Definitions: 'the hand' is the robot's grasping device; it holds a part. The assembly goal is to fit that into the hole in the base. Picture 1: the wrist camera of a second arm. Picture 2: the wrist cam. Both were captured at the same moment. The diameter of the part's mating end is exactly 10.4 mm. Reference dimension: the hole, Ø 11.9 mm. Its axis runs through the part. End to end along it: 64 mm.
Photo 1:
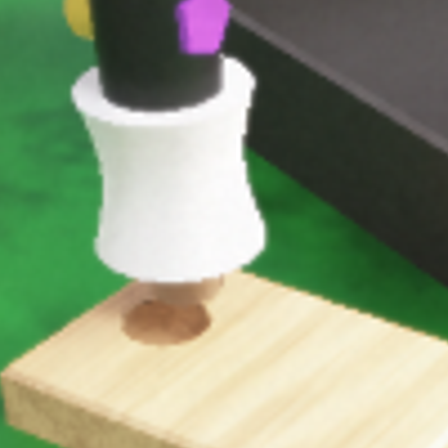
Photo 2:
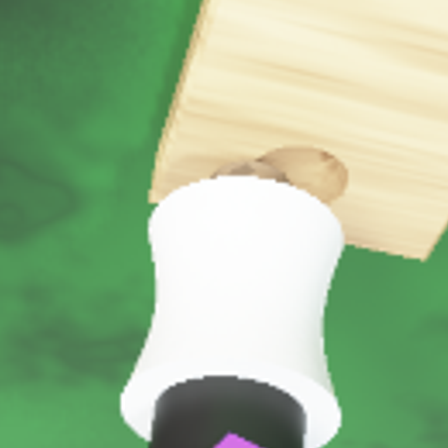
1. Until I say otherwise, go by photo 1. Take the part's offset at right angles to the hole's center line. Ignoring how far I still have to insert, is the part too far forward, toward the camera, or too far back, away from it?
It's too far back.
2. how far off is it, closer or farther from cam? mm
farther, 4.9 mm
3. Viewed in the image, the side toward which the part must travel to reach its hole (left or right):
Left
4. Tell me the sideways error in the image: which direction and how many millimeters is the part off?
Right, 3.2 mm
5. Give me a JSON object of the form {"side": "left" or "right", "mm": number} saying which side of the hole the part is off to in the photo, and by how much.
{"side": "right", "mm": 3.2}
